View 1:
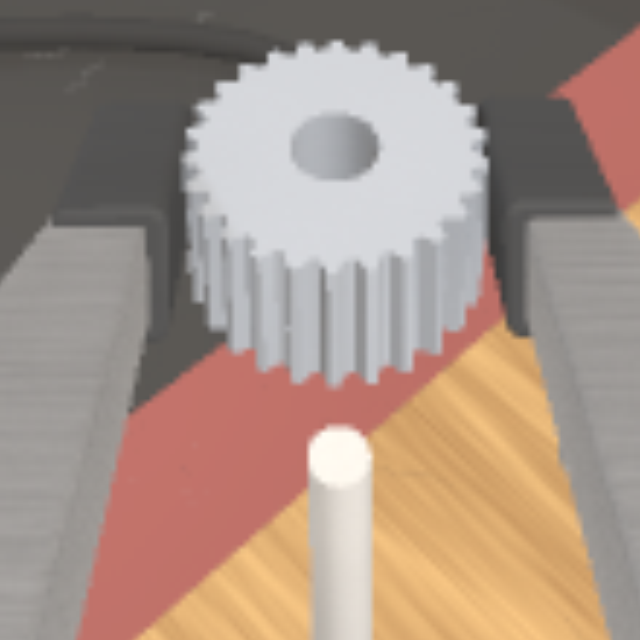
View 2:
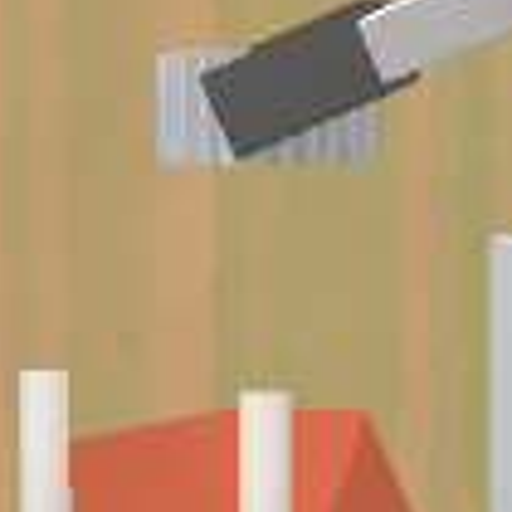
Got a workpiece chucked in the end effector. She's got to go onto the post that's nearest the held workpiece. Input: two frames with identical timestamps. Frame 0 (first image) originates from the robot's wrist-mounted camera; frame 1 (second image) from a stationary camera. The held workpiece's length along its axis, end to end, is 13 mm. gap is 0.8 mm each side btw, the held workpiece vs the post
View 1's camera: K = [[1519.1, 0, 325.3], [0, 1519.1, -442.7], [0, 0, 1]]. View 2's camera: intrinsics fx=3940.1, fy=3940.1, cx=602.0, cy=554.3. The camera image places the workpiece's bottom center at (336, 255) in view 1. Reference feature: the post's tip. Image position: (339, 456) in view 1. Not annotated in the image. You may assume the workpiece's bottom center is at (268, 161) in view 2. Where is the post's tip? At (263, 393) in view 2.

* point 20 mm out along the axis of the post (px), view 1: (336, 315)
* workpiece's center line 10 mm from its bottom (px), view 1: (335, 173)
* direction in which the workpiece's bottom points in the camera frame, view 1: [0.01, 0.91, 0.40]
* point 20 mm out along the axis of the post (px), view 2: (262, 232)
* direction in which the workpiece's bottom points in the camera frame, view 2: [0.00, 0.99, 0.13]
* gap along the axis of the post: 29 mm
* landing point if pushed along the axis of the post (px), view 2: (269, 393)
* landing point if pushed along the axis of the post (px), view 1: (339, 462)
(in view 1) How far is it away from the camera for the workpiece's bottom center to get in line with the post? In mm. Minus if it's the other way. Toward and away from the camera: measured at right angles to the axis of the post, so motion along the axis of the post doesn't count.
+1
